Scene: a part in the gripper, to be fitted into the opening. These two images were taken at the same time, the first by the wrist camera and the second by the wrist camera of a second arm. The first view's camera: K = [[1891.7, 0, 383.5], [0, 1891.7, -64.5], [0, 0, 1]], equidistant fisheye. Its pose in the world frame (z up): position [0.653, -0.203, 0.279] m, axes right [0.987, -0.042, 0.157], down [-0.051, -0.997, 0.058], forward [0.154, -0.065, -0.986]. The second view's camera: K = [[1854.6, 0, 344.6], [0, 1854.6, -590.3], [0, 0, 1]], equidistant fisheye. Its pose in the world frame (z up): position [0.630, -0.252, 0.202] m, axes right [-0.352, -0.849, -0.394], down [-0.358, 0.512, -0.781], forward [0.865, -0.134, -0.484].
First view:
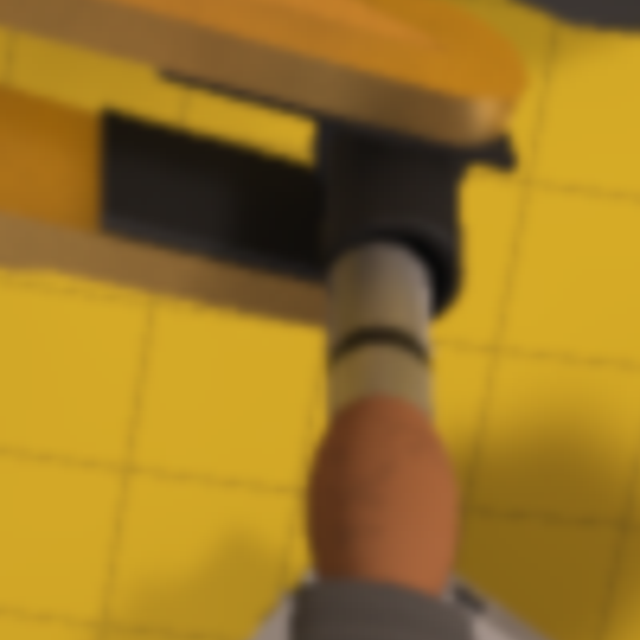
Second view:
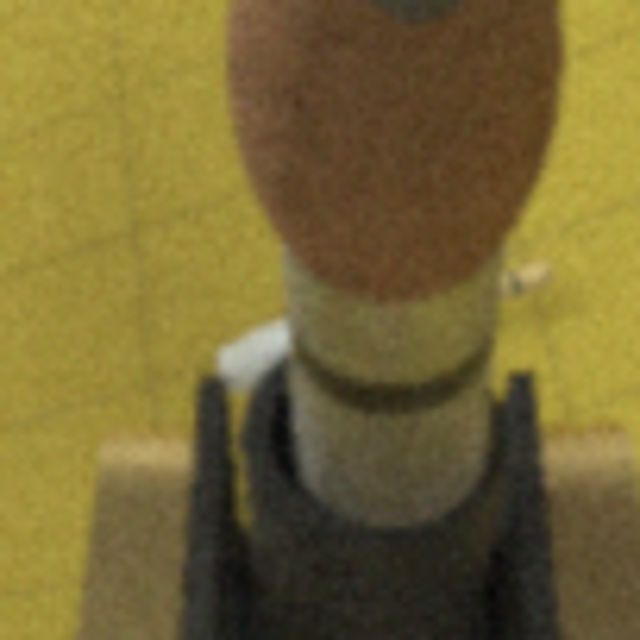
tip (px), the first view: (377, 282)
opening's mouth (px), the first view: (394, 278)
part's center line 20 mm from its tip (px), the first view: (380, 439)
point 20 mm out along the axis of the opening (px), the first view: (396, 437)
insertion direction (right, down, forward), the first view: [0.00, -0.42, 0.91]
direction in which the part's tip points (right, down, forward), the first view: [-0.01, -0.41, 0.91]
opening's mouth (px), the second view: (373, 430)
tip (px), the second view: (391, 450)
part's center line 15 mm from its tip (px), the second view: (392, 277)
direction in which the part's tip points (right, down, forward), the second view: [0.02, 0.85, 0.53]
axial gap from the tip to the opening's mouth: 0 mm
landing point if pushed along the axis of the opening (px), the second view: (391, 452)
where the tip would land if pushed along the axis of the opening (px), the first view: (377, 281)
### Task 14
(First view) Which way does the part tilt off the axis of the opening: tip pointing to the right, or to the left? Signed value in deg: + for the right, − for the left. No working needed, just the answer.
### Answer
-1
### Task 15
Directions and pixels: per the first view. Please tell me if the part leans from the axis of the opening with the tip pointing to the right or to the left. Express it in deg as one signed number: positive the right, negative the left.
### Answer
-1
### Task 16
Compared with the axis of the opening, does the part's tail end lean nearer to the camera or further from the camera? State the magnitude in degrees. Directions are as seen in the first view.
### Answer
nearer, 1 deg
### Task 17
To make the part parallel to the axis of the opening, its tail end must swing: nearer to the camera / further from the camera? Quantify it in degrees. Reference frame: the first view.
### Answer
further, 1 deg
